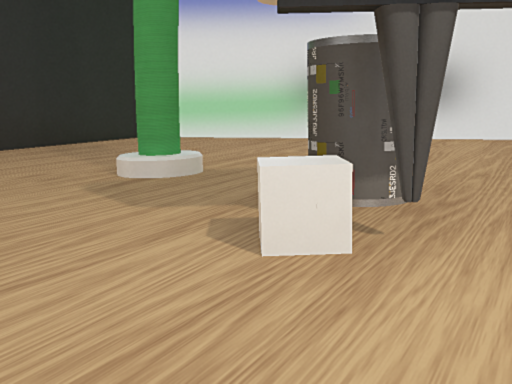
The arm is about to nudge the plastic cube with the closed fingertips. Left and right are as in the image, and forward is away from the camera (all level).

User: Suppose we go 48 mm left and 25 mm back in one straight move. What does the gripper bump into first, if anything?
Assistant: The plastic cube
